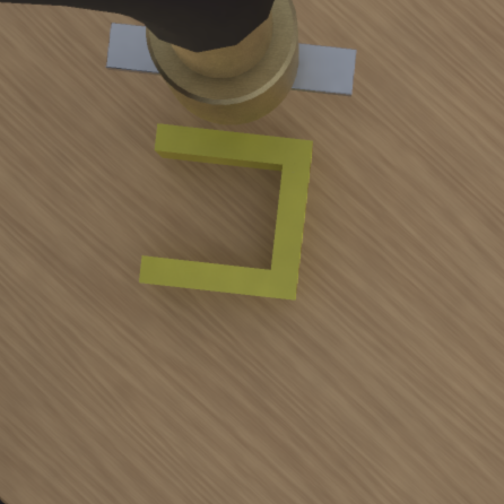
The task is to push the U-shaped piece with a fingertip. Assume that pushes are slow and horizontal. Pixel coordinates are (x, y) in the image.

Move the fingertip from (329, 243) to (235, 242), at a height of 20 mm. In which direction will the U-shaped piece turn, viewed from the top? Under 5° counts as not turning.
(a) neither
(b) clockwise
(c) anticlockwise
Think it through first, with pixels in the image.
In the image, it goes mostly left.
The center of mass is at (244, 215).
The push's line passes below the center of mass.
Pushing left, below the center of mass, turns it clockwise.
Answer: b
